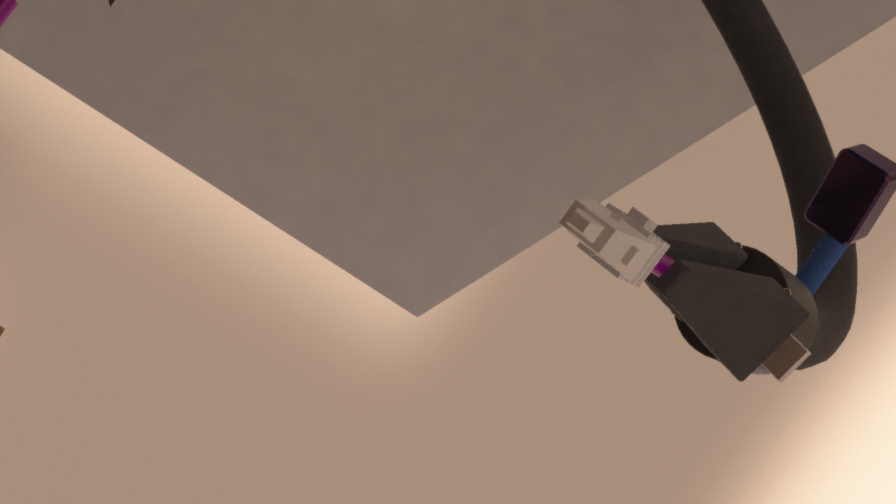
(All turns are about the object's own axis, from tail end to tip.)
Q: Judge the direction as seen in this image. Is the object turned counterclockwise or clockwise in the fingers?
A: counterclockwise
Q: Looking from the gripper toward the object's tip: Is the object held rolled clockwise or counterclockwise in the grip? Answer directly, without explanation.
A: clockwise
